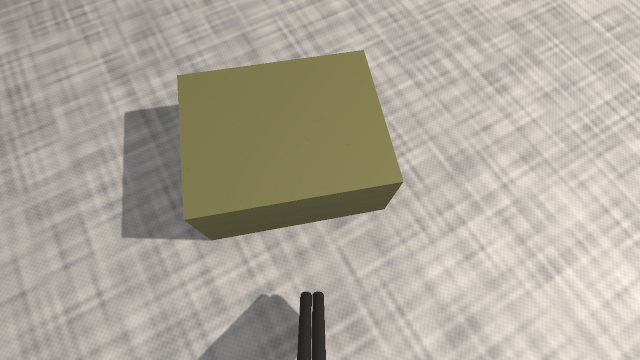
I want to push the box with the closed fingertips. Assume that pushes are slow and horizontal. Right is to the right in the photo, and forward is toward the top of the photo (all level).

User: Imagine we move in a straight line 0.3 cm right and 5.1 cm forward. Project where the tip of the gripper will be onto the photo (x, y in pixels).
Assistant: (319, 184)

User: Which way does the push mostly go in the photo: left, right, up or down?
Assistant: up

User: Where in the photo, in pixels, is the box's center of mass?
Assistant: (286, 146)

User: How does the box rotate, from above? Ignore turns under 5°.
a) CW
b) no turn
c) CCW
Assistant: c

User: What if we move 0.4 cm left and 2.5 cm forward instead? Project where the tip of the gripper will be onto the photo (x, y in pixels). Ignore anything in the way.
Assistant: (301, 244)

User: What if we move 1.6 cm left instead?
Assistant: (269, 313)

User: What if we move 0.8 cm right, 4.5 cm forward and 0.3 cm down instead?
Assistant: (331, 200)

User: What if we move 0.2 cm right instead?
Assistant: (317, 313)
